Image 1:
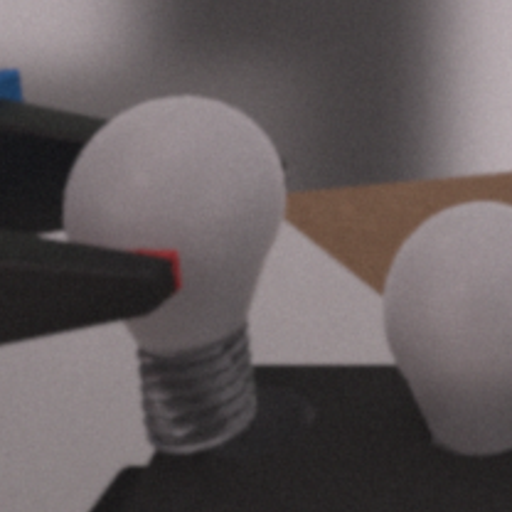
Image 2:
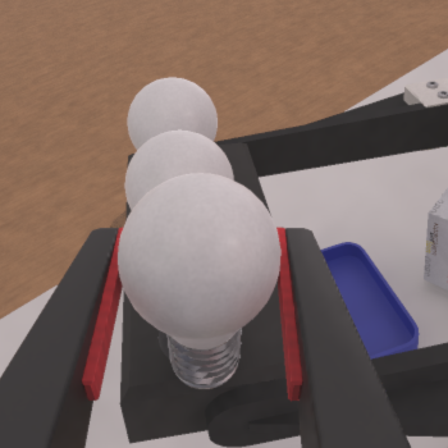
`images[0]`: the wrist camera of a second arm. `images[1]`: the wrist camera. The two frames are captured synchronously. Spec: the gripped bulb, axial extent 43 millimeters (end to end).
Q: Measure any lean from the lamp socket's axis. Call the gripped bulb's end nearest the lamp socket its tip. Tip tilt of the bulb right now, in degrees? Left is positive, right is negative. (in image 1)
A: -4°

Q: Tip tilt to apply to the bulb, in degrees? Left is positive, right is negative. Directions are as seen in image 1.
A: +4°

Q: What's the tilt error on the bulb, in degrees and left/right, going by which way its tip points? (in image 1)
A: 4° right

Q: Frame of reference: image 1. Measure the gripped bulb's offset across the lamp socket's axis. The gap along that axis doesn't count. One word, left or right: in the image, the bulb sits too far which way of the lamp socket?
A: left
